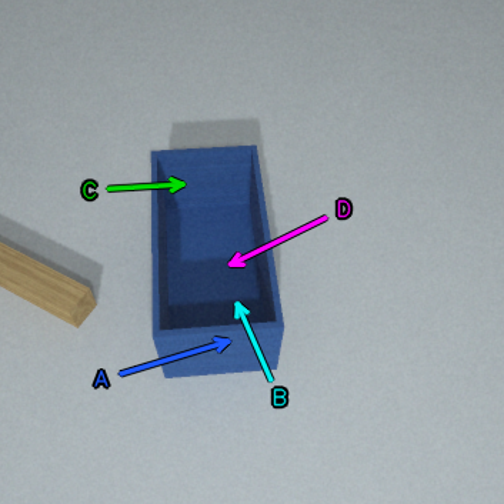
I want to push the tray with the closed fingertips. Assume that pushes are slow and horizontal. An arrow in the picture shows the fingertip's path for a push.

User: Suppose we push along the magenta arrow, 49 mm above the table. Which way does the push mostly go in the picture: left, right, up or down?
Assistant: left

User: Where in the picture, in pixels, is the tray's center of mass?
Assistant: (212, 262)

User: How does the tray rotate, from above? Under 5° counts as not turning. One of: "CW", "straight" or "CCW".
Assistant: CW
